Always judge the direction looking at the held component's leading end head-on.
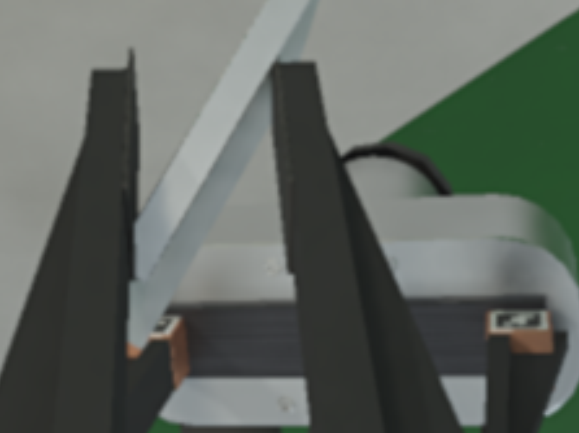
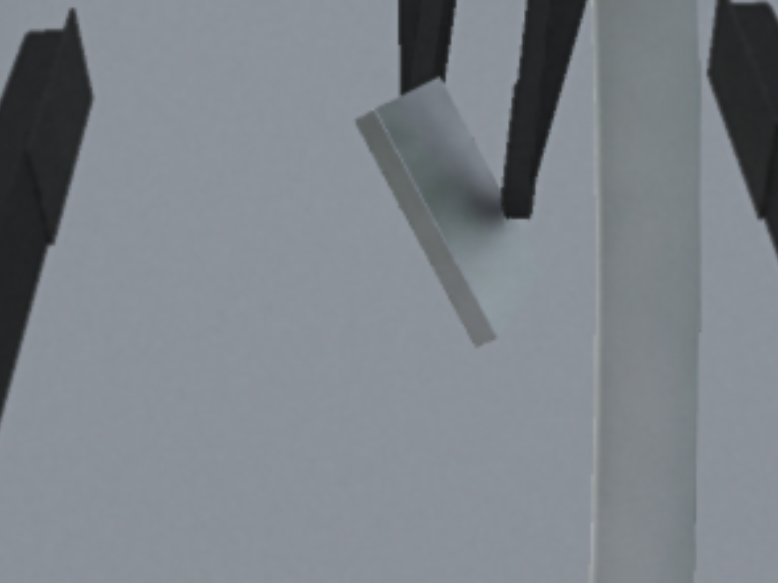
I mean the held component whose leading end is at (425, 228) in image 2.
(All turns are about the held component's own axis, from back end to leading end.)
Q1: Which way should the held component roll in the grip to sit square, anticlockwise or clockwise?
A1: Clockwise

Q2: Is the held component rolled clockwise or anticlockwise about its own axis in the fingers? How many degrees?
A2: Anticlockwise, 31°
